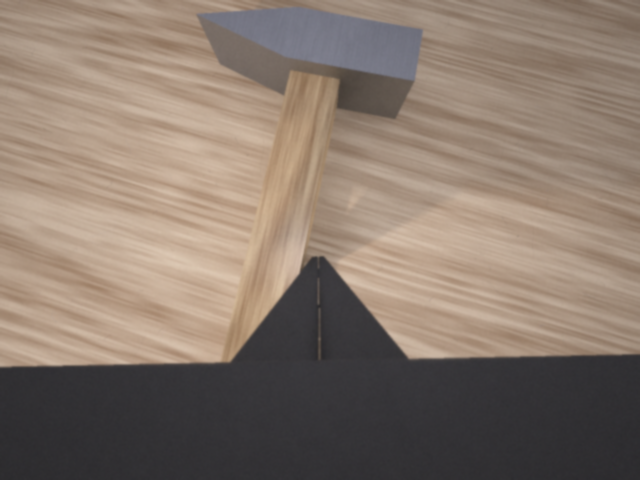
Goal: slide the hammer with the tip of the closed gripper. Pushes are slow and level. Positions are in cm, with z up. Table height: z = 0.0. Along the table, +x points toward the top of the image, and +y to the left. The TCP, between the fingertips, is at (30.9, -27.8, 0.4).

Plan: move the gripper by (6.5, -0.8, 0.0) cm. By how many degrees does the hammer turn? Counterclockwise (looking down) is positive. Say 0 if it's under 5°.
0

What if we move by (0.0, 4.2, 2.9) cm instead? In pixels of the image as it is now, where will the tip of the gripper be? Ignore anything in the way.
(224, 261)
